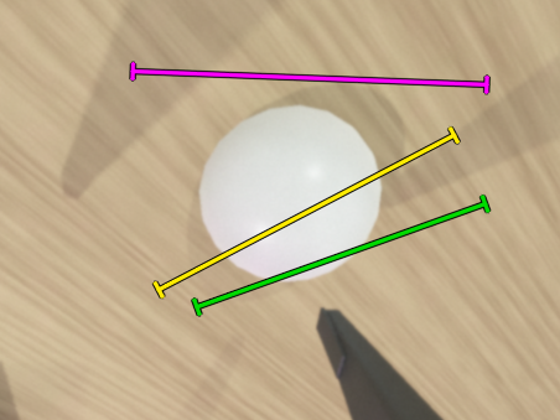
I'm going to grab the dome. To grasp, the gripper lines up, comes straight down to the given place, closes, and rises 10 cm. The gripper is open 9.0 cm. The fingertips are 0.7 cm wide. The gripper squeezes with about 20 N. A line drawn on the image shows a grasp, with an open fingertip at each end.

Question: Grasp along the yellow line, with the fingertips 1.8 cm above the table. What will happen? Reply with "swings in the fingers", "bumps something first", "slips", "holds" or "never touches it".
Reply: slips
